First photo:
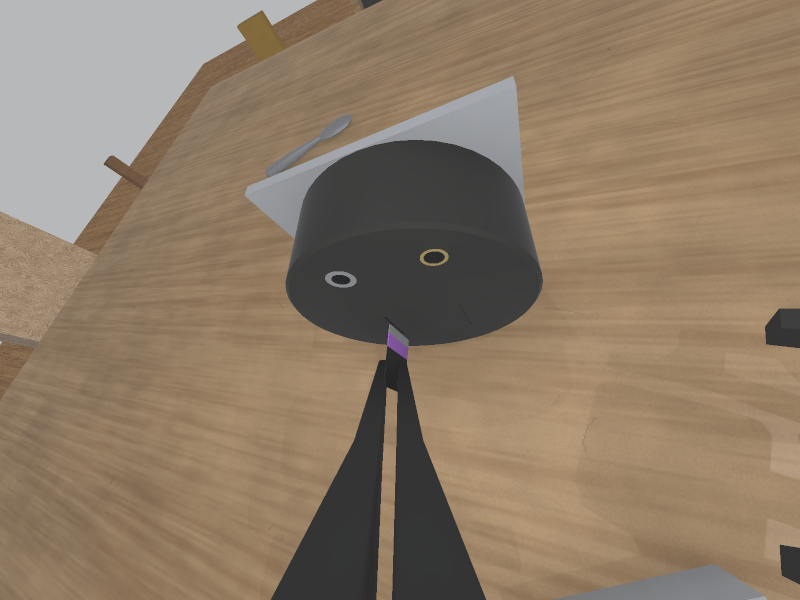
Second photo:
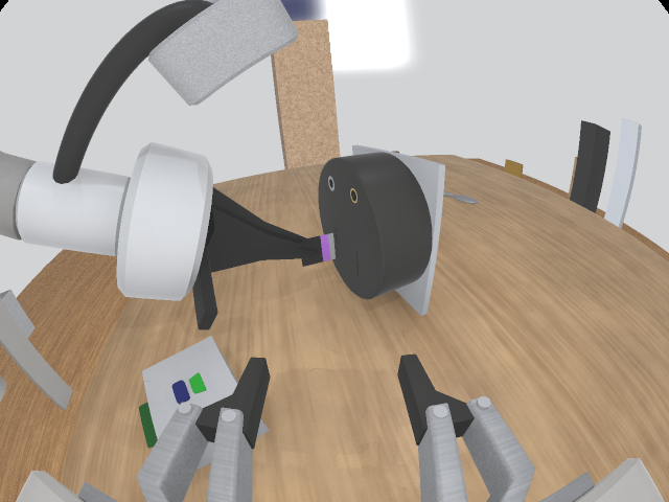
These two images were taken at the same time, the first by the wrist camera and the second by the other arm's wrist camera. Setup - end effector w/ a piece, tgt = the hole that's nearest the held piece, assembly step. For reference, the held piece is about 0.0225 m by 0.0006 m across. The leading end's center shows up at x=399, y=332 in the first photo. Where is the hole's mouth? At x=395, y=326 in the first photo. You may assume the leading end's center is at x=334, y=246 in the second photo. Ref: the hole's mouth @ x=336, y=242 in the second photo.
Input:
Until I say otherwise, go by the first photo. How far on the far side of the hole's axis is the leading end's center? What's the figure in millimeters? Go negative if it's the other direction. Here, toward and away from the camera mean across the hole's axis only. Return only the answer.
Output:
1.2
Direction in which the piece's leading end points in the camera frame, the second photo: [0.95, -0.23, 0.22]
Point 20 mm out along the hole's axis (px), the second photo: x=311, y=249
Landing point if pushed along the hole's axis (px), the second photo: x=337, y=245
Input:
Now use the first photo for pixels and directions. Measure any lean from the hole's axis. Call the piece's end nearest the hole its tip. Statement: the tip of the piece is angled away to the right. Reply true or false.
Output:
true
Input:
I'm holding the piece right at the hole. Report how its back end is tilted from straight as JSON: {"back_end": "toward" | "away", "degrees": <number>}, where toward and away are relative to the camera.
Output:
{"back_end": "away", "degrees": 2.0}
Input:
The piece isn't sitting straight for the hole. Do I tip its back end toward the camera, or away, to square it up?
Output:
Toward
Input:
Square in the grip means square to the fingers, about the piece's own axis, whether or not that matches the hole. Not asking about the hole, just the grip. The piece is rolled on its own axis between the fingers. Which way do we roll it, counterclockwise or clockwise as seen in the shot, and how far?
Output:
Clockwise, 22.2°
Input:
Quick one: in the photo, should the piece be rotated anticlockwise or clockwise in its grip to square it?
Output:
It should be rotated clockwise in its grip.
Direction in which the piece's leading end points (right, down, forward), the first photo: [0.08, -0.90, 0.43]
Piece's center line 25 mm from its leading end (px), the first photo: x=394, y=387
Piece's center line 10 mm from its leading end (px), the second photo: x=321, y=249
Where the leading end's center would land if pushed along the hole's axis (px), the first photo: x=399, y=327
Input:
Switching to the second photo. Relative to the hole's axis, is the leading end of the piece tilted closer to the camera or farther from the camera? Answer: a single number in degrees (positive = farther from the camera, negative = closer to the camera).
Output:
-4.3
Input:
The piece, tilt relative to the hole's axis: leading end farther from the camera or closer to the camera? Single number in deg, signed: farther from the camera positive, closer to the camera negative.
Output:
-4.3
